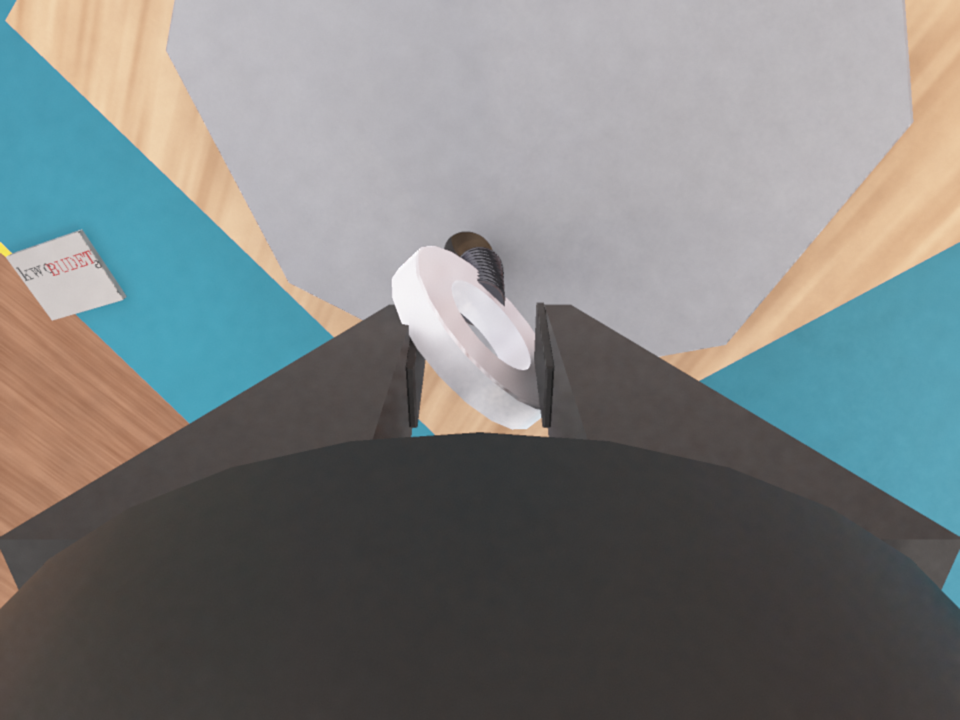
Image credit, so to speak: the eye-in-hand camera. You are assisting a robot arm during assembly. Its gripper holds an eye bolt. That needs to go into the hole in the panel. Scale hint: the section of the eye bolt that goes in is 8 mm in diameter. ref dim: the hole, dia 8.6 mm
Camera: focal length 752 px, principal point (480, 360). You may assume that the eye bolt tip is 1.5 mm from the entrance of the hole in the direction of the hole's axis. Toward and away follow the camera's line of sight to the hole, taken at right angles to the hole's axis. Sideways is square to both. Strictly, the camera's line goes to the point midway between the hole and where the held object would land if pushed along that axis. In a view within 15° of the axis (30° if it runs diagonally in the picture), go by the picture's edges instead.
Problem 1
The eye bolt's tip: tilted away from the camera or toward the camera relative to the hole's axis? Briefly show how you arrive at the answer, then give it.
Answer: Tip at (479, 267)
30 mm back along its center line: (479, 360)
If it were straight, that would be at (433, 368)
The difference has a component of 23.9 px toward the camera
At about 6.01 px/mm, that's 23.9 / 6.01 = 4.0 mm
Its back end leans asin(4.0 / 30) = 8° that way, so its tip points away from the camera
=> Away

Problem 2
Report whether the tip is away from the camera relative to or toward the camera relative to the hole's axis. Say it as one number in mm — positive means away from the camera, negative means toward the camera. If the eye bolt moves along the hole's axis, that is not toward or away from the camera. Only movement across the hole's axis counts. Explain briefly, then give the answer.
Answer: Tip at (479, 267), hole at (468, 255)
Gap along the axis ≈ 1.5 mm
Pushed straight in, it lands at (481, 263)
Its miss has a component of 2.2 px away from the camera
Scale that way ≈ 5.24 px/mm
Offset = 2.2 / 5.24 = 0.4 mm
=> 0.4

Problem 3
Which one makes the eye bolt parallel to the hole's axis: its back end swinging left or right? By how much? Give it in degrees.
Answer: Left, 10°

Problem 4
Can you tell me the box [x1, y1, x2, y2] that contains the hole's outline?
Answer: [443, 231, 493, 278]

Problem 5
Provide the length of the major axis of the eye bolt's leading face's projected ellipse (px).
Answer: 46 px

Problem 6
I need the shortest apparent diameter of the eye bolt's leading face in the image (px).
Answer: 42 px

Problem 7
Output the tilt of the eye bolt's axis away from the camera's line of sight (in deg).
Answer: 24°
